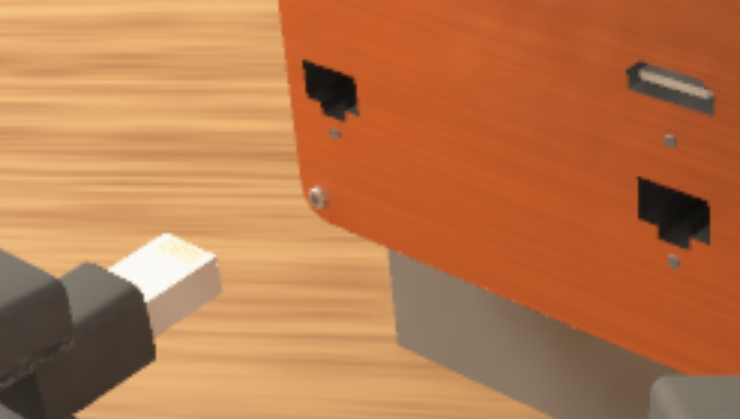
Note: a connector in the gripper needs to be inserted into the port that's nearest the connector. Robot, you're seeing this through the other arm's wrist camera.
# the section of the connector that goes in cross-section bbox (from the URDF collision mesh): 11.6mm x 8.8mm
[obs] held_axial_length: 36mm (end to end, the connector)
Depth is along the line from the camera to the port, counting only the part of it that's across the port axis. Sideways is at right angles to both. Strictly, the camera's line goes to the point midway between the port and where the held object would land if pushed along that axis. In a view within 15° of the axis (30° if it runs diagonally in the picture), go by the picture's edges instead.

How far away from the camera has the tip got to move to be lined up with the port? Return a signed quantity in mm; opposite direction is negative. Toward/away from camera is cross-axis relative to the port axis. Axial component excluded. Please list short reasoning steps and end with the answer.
Tip at (195, 261), port at (330, 87)
Gap along the axis ≈ 40.3 mm
Pushed straight in, it lands at (374, 153)
Its miss has a component of 5.1 px nearer to the camera
Scale that way ≈ 3.65 px/mm
Offset = 5.1 / 3.65 = 1.4 mm
Answer: 1.4
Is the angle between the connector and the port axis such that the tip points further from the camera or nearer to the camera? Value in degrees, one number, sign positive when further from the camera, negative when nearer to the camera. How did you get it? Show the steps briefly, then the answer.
If it were straight, the connector would be seen about 59° from end-on
It's seen about 60° from end-on
Its tail end leans 60 - 59 = 1° further from the camera, so its tip points nearer to the camera
Answer: -1
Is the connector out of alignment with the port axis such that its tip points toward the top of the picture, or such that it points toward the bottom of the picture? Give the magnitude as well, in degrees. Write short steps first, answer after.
Tip at (195, 261)
20 mm back along its center line: (96, 326)
If it were straight, that would be at (95, 321)
The difference has a component of 4.7 px toward the bottom of the picture
At about 6.79 px/mm, that's 4.7 / 6.79 = 0.7 mm
Its tail end leans asin(0.7 / 20) = 2° that way, so its tip points toward the top of the picture
Answer: up, 2°
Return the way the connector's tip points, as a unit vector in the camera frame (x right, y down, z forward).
[0.70, -0.43, 0.57]
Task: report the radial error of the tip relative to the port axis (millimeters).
13.2 mm
